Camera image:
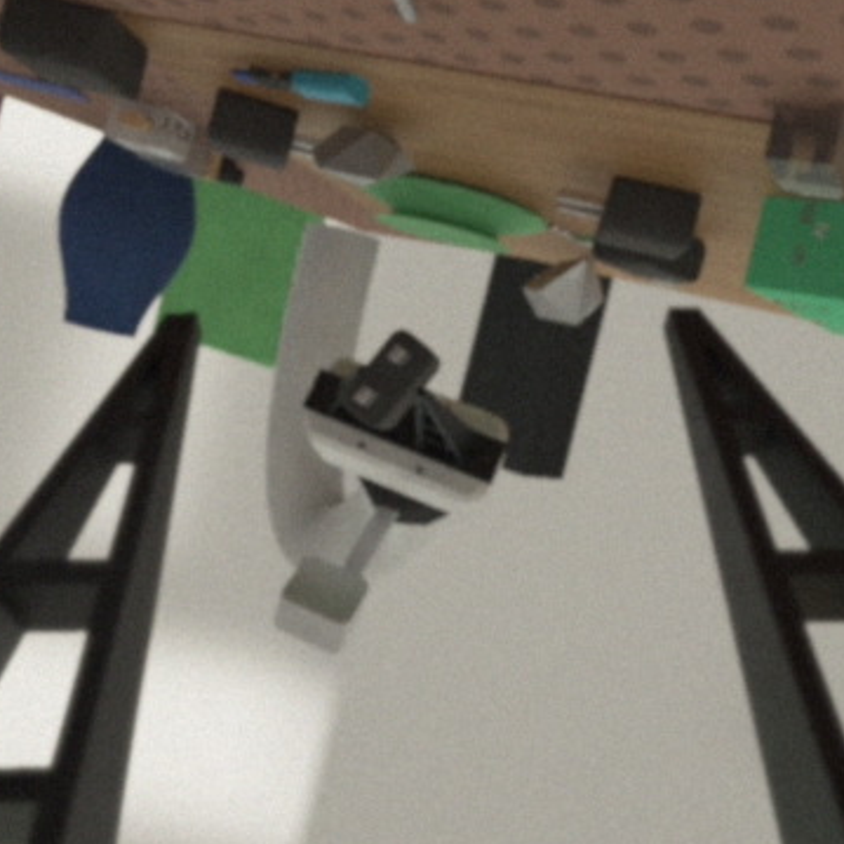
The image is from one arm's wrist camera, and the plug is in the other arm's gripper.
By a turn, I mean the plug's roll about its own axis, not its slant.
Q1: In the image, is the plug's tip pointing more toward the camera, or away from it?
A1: Toward

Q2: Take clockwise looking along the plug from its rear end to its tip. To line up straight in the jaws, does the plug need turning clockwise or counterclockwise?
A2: Clockwise
